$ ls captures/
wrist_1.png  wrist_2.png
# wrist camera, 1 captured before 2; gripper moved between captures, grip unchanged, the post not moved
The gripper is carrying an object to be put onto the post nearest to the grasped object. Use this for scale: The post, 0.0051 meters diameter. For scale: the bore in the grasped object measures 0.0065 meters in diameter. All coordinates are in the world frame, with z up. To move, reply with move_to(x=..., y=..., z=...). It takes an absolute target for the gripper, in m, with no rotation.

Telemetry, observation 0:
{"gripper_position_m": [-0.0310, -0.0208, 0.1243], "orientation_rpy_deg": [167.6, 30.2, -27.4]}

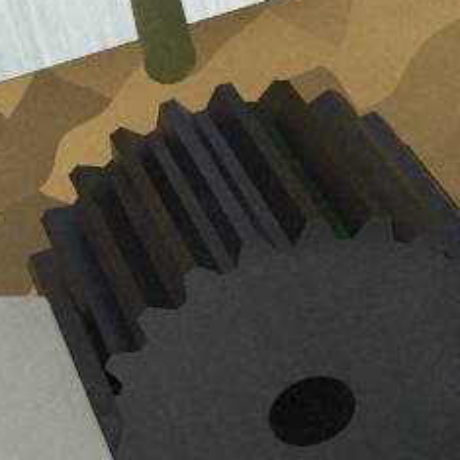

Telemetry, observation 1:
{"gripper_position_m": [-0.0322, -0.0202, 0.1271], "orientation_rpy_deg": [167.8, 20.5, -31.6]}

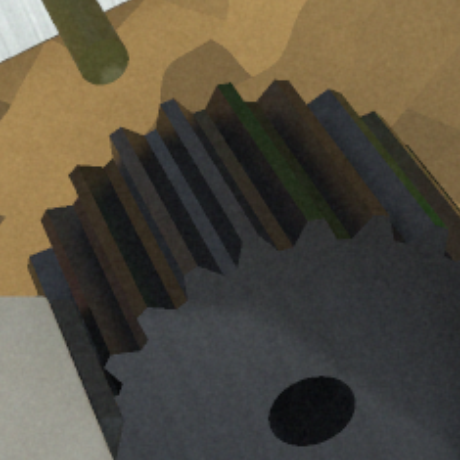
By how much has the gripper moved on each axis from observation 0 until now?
[-0.0012, 0.0006, 0.0028]

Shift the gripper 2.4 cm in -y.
move_to(x=-0.0322, y=-0.0442, z=0.1271)
